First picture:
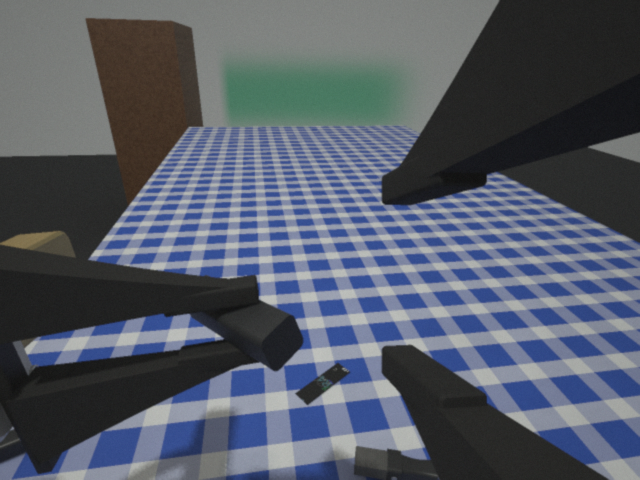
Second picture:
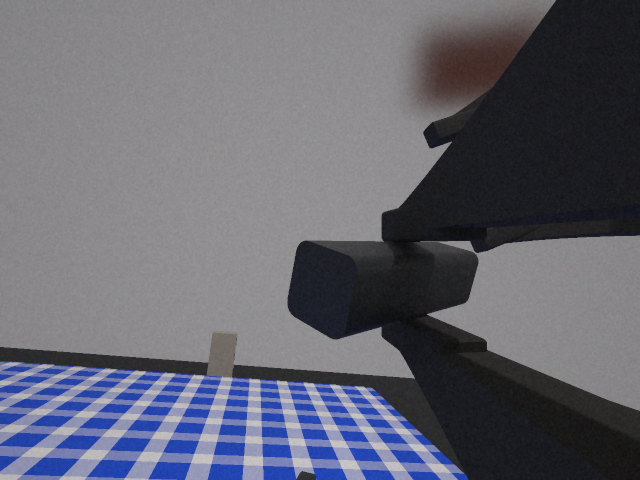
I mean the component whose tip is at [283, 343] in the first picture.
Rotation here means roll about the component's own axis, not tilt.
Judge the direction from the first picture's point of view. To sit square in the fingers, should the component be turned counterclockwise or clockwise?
clockwise
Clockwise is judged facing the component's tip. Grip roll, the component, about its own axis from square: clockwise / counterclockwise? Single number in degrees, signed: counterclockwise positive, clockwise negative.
15
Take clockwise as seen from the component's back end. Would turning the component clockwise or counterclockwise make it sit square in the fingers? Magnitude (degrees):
counterclockwise, 15°
